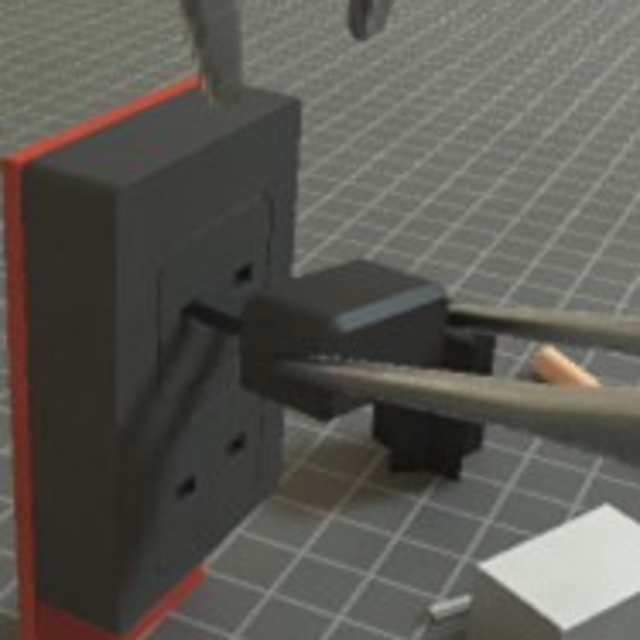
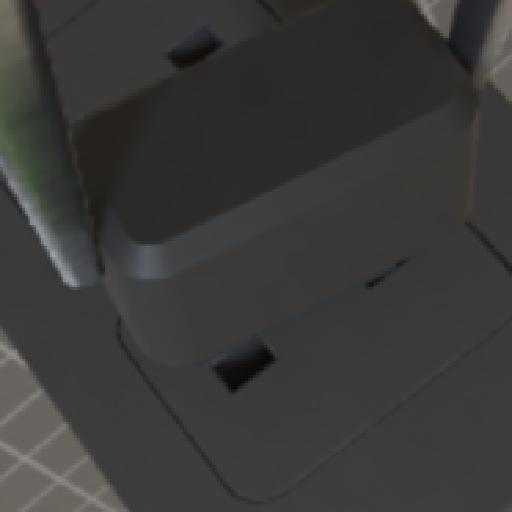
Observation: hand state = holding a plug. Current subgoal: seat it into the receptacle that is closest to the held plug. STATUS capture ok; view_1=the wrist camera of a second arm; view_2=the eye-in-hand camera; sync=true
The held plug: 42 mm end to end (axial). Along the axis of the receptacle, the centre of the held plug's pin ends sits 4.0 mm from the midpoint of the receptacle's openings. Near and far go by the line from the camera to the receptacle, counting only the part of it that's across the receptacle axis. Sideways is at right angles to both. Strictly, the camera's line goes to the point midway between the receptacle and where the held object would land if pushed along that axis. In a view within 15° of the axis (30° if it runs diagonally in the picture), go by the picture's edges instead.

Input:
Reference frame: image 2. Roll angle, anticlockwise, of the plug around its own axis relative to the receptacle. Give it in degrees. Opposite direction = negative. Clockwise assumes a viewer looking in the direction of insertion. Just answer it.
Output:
-7
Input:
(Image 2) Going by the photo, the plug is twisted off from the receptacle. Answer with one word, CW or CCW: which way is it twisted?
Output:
CW
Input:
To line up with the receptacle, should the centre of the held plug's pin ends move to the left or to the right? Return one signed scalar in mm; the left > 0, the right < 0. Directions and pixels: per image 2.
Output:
-2
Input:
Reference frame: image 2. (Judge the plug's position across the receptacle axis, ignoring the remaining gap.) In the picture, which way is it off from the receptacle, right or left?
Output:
left
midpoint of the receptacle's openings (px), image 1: [217, 295]
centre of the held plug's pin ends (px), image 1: [238, 296]
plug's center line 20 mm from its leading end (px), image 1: [308, 322]
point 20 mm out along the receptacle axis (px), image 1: [297, 320]
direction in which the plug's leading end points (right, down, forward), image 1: [-0.75, -0.26, 0.61]
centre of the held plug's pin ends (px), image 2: [290, 307]
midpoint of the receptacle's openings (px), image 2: [311, 309]
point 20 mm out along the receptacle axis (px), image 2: [271, 240]
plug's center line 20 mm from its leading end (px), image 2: [279, 224]
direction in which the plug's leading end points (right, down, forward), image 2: [0.10, 0.42, 0.90]
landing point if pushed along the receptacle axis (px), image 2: [298, 319]
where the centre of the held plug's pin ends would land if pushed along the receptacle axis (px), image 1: [222, 291]
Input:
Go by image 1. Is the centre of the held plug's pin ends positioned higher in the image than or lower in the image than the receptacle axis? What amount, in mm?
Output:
1 mm higher
